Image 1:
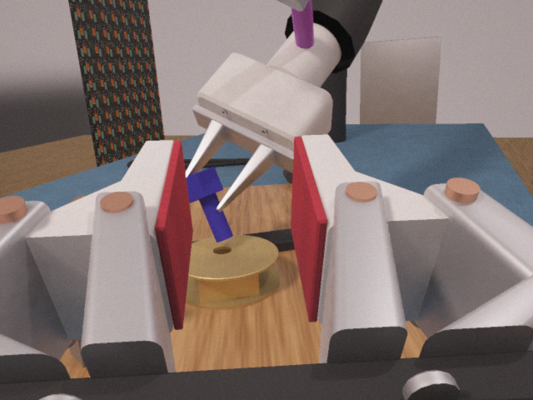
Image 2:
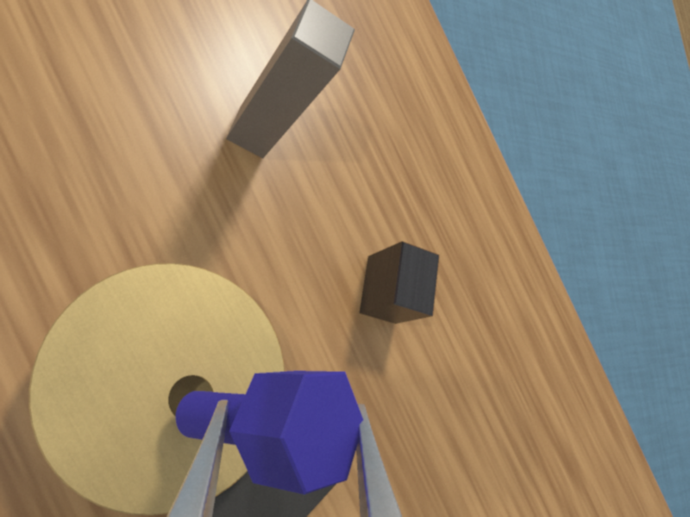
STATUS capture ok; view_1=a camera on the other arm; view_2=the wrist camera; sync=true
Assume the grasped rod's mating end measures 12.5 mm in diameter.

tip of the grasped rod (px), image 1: [224, 238]
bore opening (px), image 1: [222, 250]
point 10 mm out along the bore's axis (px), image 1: [221, 236]
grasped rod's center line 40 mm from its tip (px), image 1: [202, 184]
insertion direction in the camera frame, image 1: [0.05, 0.95, 0.30]
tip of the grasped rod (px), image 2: [195, 414]
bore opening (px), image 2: [191, 398]
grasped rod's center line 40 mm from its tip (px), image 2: [300, 426]
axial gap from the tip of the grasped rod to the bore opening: 6.6 mm
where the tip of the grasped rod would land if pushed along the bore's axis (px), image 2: [190, 413]
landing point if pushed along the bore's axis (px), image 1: [225, 247]

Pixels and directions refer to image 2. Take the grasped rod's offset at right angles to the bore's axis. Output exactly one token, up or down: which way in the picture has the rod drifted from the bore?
down

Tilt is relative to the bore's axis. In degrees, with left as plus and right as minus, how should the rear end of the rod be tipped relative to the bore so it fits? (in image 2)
+23°

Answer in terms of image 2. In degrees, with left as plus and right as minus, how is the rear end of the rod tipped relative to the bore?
-23°

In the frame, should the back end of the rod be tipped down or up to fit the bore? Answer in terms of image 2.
up

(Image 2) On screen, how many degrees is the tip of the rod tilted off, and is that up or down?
2°, up
